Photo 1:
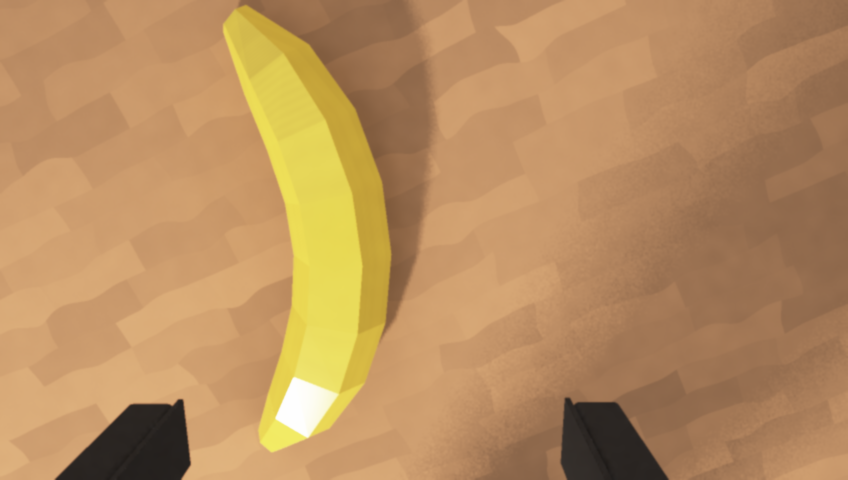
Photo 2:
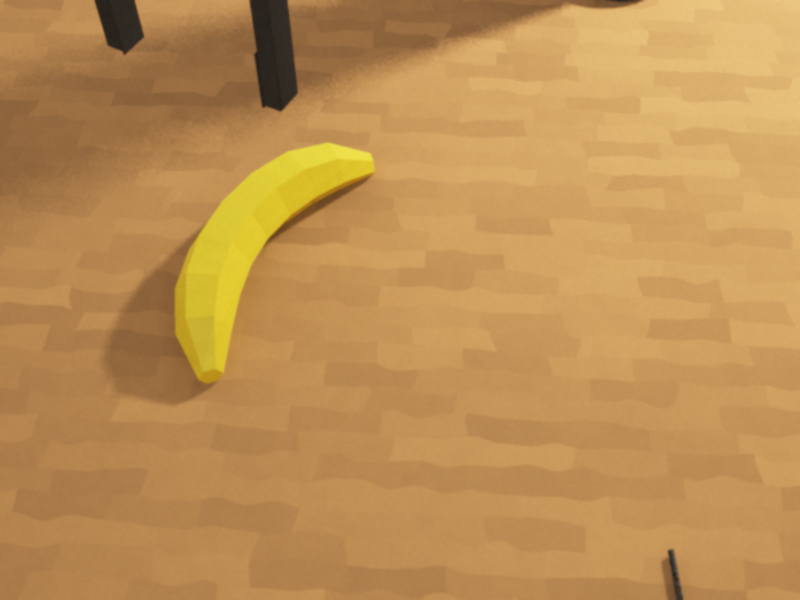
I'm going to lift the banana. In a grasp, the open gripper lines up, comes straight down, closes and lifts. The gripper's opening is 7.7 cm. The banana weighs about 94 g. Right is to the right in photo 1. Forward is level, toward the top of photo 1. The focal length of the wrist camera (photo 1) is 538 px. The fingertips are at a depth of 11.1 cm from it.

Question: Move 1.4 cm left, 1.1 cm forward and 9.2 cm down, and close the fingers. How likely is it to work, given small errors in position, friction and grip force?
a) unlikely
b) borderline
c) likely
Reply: c

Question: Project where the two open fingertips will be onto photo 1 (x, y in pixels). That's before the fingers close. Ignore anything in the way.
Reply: [254, 260] and [463, 259]

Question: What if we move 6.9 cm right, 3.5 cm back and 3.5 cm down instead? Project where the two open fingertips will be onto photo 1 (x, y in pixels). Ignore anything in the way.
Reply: [495, 468] and [766, 467]
